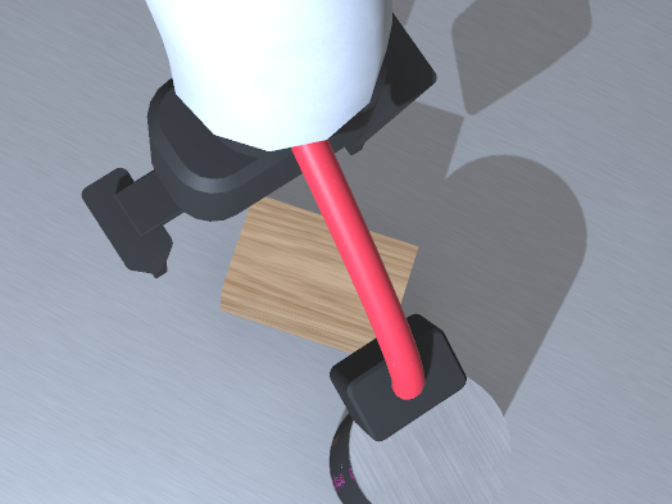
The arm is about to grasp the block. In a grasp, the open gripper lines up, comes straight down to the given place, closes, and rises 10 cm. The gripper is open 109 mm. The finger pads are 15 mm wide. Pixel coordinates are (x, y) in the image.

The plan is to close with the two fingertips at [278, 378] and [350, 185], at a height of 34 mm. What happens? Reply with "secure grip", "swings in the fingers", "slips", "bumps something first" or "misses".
secure grip
